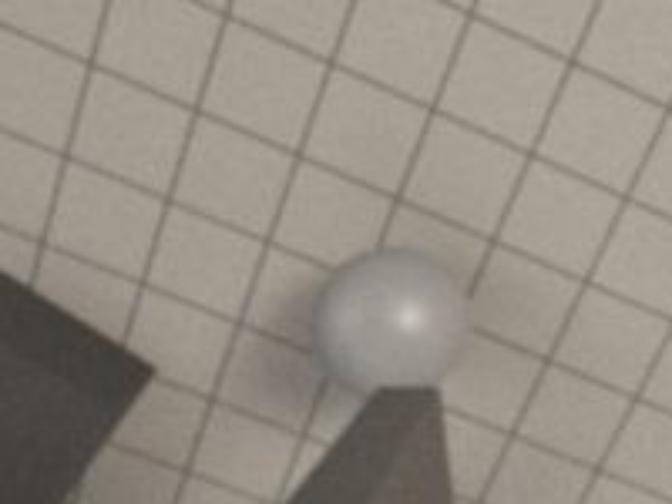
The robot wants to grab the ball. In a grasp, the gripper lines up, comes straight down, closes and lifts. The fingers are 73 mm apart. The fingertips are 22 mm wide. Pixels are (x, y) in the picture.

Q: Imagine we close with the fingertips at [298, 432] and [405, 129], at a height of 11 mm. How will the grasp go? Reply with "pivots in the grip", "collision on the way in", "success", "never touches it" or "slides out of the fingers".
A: success
